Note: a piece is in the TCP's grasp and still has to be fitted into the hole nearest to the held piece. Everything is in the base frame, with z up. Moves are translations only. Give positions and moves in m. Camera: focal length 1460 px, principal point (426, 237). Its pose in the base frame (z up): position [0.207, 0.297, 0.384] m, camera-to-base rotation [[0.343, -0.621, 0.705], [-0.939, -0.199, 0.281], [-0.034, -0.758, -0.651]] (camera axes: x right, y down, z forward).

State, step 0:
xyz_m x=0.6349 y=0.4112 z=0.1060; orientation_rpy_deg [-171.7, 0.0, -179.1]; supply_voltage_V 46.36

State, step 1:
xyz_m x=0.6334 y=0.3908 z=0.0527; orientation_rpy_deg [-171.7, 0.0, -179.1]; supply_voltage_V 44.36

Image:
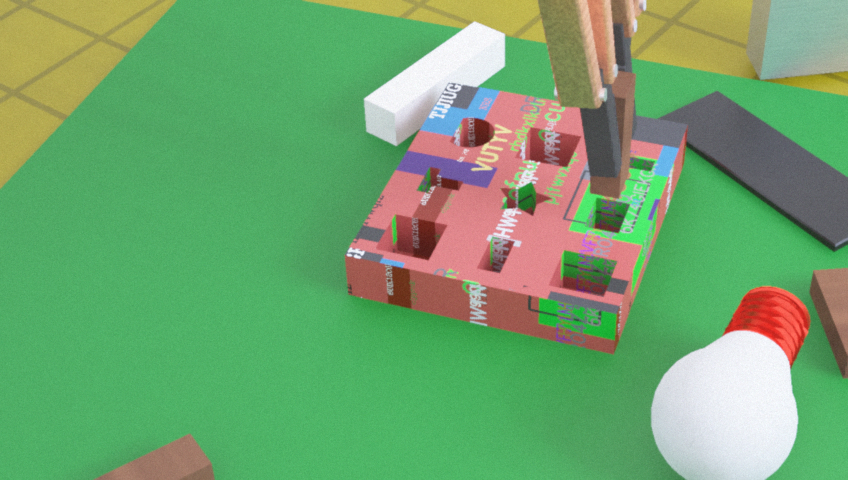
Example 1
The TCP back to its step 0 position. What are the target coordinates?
x=0.6349 y=0.4112 z=0.1060
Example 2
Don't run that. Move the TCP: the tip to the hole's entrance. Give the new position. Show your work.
Now at x=0.6334 y=0.3908 z=0.0527
Move by x=0.0008 y=0.0002 z=-0.0162
x: 0.6334 + 0.0008 = 0.6342
y: 0.3908 + 0.0002 = 0.3910
z: 0.0527 - 0.0162 = 0.0365
Final answer: x=0.6342 y=0.3910 z=0.0365
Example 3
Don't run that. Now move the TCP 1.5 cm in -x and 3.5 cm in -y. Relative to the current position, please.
x=-0.0150 y=-0.0350 z=0.0000
